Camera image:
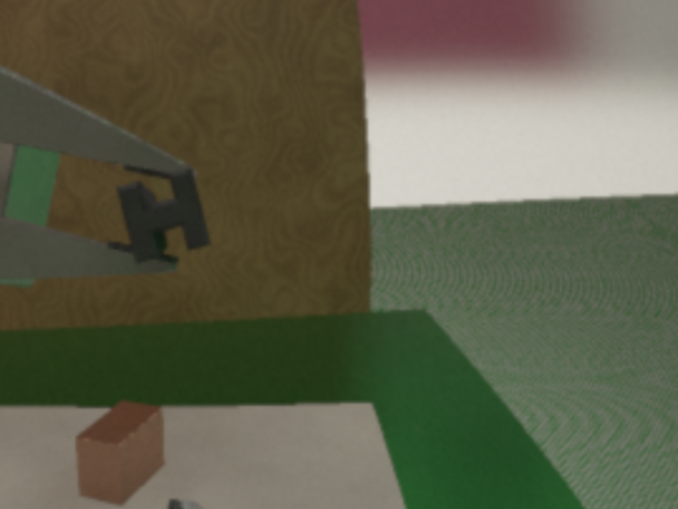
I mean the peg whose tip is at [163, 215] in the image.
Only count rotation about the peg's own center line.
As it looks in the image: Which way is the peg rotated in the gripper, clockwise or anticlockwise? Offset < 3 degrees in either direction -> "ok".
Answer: anticlockwise

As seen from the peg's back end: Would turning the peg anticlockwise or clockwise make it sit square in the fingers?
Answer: anticlockwise
